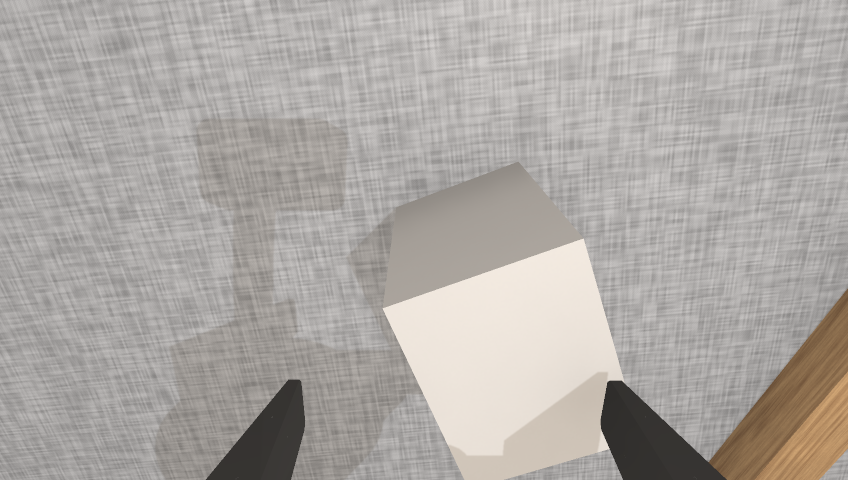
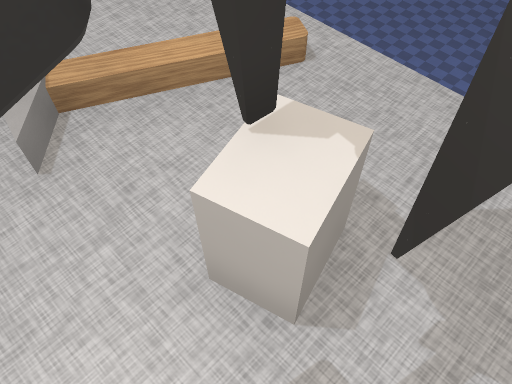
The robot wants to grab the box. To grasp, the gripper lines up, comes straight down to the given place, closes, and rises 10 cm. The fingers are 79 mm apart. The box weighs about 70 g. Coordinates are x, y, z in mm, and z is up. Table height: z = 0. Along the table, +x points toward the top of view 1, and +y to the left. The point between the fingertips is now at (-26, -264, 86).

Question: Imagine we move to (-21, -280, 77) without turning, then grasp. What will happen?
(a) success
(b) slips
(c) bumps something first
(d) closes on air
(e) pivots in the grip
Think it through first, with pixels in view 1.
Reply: Open fingertips: (365, 367) and (652, 368)
Their height above the table: 77 mm
Way in: clear.
The fingers overlap it by 4 mm from their tips.
Width at the pads: 61 mm
Once gripped, the pads press on it about 15° from head-on.
Weight: about 70 g
Center of mass: (497, 303), 1 mm horizontally from the middle of where it's gripped
The pads can hold that.
Answer: a
